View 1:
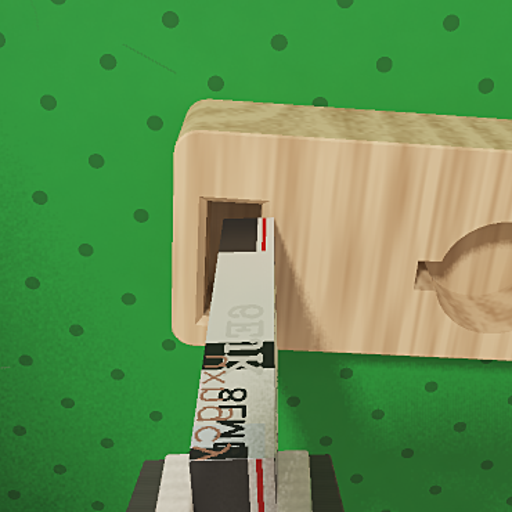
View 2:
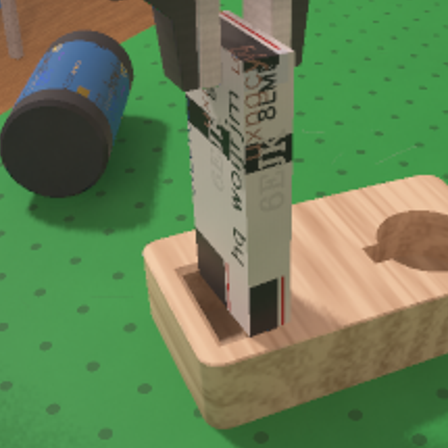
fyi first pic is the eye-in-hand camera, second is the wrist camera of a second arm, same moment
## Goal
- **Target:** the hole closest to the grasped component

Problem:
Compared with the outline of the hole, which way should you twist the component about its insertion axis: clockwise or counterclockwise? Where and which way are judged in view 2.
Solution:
Twist it clockwise.
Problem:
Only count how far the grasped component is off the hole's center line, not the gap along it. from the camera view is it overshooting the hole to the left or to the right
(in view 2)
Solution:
to the right
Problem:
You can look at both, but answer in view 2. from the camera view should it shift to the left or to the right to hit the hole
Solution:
to the left
